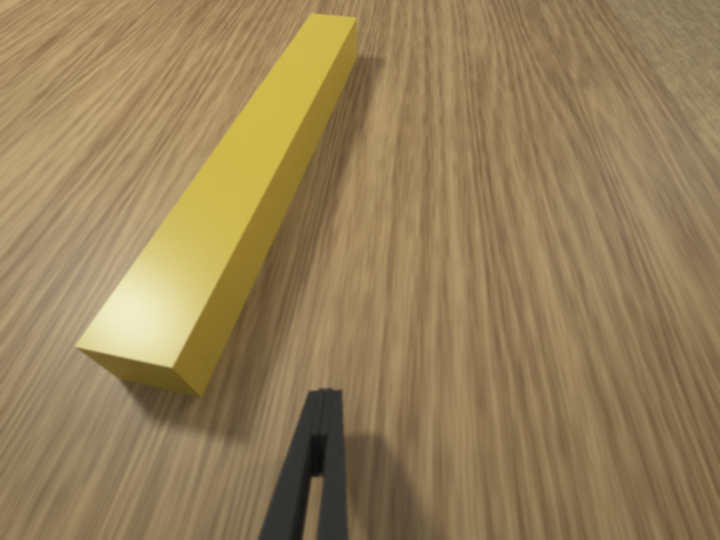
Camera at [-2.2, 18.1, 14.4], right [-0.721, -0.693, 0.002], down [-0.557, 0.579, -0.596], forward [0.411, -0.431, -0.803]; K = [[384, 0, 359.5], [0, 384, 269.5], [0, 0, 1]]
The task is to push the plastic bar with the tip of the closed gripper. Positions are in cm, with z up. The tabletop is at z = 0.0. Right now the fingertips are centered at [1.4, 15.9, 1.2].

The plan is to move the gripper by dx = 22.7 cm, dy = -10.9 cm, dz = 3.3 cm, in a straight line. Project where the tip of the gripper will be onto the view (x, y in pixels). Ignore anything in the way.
[203, 11]

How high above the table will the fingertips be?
4.5 cm

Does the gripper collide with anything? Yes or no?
Yes
